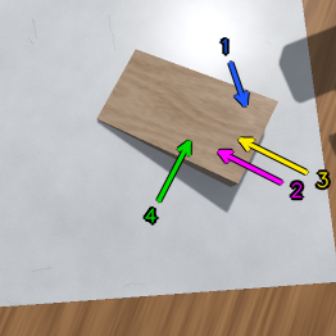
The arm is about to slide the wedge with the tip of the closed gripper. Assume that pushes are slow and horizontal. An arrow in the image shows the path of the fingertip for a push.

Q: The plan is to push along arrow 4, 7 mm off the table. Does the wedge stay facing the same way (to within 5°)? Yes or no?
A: Yes
